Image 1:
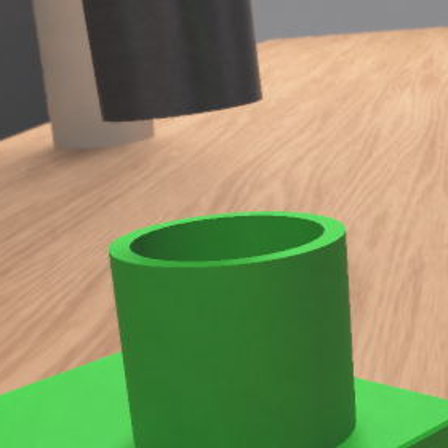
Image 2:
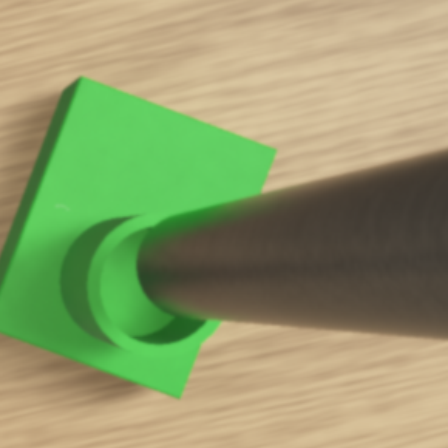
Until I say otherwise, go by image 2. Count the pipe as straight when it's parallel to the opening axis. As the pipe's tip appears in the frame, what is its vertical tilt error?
Tip tilted down
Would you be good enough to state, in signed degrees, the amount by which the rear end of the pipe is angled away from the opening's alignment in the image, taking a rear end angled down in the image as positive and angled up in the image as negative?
-3°
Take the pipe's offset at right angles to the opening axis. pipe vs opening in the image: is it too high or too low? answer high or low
high
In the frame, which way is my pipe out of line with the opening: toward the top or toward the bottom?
top
